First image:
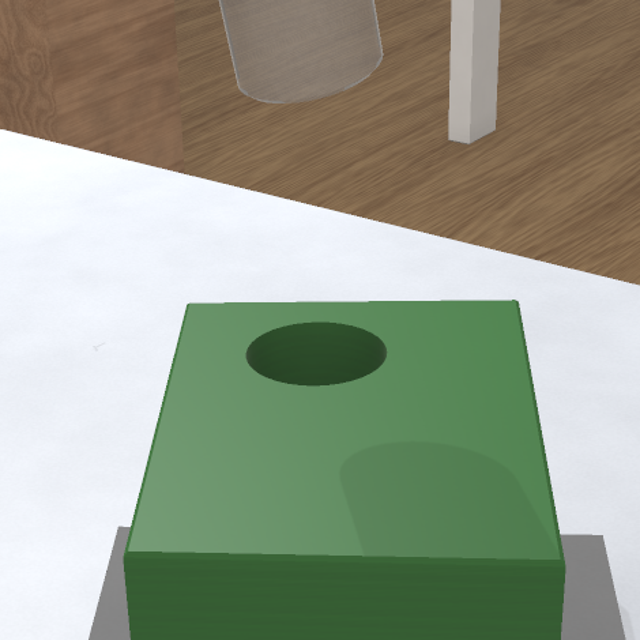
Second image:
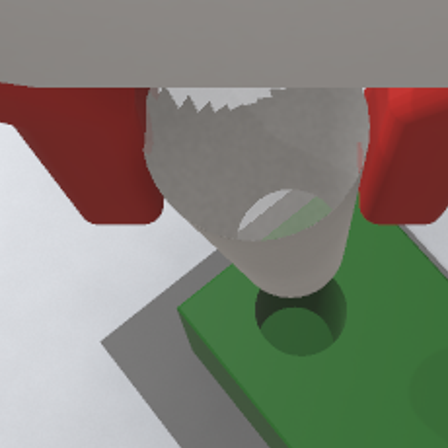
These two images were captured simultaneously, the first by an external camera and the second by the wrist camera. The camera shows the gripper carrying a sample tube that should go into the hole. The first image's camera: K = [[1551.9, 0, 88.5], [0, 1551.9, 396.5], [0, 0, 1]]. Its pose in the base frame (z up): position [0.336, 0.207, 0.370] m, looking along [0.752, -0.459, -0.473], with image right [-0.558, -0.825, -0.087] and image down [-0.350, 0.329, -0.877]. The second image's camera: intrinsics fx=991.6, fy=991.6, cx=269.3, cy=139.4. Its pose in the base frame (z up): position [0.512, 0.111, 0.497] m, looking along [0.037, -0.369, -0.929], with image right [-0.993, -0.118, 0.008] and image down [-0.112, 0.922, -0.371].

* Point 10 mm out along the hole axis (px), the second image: (302, 300)
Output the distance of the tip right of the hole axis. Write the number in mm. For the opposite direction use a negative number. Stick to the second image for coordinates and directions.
-3.8
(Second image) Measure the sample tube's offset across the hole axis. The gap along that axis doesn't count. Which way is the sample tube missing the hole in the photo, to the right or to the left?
It's missing it to the left.
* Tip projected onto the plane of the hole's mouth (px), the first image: (316, 337)
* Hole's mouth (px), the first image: (316, 352)
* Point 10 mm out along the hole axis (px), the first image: (314, 297)
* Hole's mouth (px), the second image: (301, 309)
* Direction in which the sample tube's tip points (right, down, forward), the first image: [0.25, 0.82, 0.52]
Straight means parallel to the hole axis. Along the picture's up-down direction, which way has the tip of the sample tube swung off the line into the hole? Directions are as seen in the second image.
Upward
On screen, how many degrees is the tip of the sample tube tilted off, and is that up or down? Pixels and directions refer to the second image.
10°, up
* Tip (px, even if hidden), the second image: (290, 243)
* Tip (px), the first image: (310, 74)
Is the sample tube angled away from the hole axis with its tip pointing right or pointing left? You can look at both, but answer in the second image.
Right
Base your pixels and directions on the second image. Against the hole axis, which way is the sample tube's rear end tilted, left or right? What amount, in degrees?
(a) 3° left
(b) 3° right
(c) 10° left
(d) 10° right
a
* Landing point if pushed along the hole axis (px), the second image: (285, 292)
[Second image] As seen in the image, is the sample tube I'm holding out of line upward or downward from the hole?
upward
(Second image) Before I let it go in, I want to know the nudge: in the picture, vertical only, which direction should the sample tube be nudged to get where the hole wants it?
Down
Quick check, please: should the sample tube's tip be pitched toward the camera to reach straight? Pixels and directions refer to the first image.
Yes
